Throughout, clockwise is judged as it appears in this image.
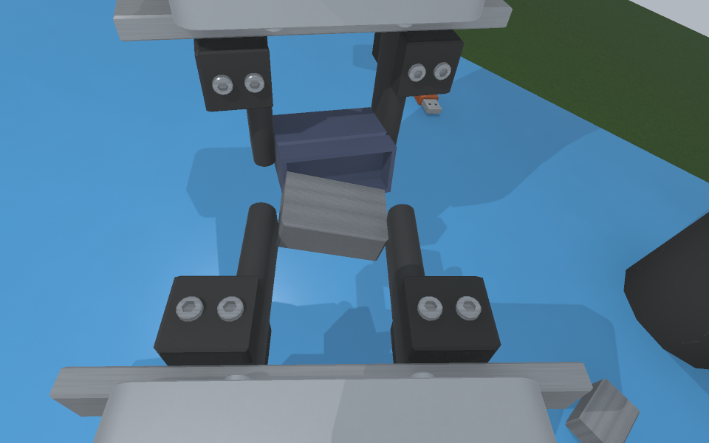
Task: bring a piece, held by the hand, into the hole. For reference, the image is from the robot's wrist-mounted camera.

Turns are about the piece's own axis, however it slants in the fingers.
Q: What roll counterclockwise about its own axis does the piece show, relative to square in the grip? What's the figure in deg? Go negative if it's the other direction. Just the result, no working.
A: -13.6
